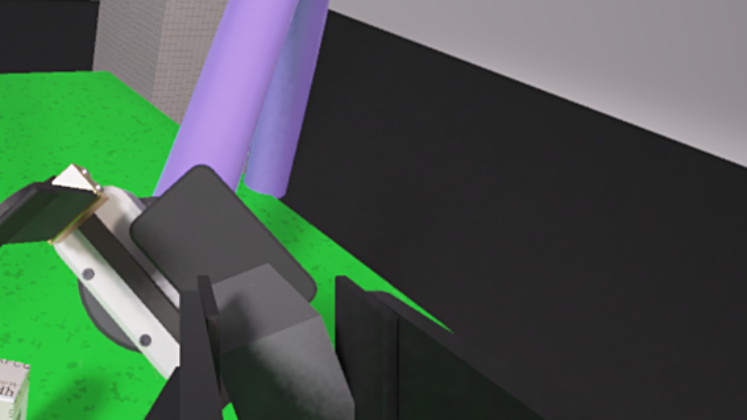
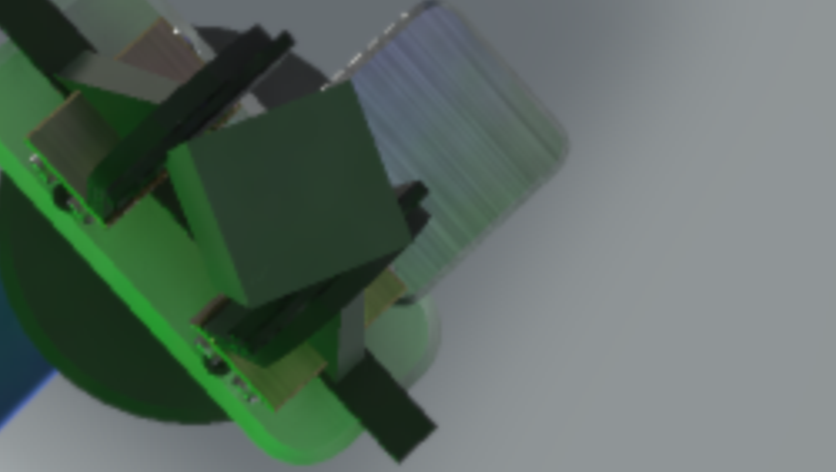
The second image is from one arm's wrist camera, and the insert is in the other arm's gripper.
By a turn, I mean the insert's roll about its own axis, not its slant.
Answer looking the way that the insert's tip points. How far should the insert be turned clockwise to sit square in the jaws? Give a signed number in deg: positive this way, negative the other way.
21
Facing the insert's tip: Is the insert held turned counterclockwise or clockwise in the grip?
Clockwise
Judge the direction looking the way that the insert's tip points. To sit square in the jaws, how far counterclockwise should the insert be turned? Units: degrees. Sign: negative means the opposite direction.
-21
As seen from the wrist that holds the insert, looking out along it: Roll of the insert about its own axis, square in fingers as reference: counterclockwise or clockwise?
Counterclockwise
